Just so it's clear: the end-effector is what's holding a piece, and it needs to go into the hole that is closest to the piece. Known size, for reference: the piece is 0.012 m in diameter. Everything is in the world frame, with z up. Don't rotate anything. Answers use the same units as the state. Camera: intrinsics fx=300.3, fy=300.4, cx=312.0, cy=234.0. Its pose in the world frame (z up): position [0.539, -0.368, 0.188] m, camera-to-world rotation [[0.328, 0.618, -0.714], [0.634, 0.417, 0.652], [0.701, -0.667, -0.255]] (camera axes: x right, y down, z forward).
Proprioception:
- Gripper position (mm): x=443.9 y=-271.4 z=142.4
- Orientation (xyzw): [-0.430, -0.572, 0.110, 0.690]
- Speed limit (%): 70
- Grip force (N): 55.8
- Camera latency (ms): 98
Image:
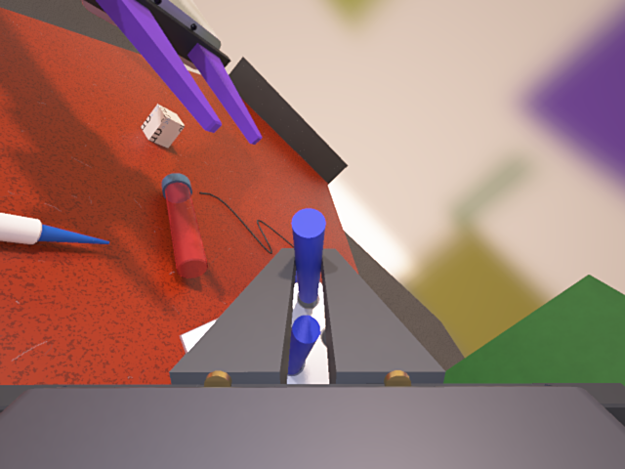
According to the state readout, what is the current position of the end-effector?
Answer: x=443.9 y=-271.4 z=142.4
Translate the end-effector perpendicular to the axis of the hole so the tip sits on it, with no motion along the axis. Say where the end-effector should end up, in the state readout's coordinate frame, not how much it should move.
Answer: x=444.5 y=-270.8 z=142.8
